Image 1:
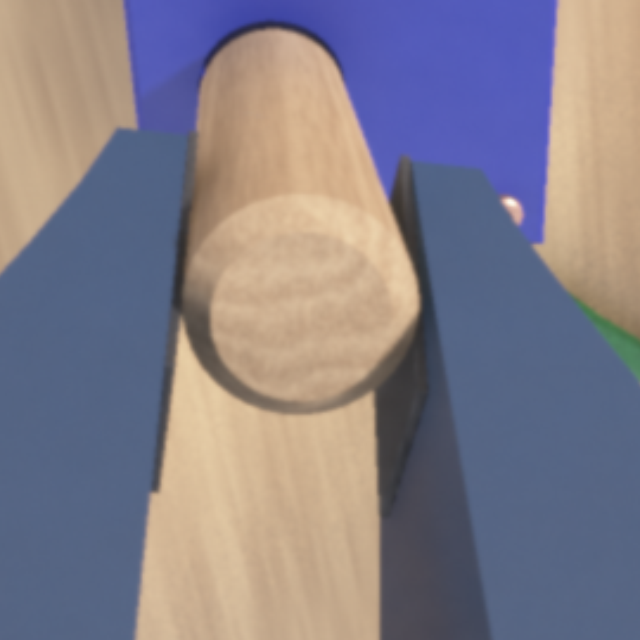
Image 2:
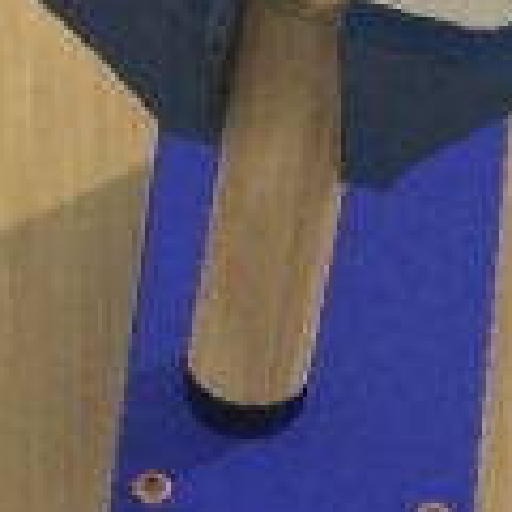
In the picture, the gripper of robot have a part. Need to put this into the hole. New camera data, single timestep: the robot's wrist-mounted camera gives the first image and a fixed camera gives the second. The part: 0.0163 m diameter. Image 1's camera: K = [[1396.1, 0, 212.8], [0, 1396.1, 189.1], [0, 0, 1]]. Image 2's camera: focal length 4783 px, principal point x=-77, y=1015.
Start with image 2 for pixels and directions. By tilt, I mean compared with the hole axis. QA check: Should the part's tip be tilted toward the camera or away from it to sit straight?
The tip should be tilted 14.5° away from the camera.

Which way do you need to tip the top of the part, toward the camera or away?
toward

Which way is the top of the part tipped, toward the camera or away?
away

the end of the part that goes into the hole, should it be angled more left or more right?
right

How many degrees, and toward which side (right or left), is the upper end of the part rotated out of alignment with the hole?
2.3° to the right
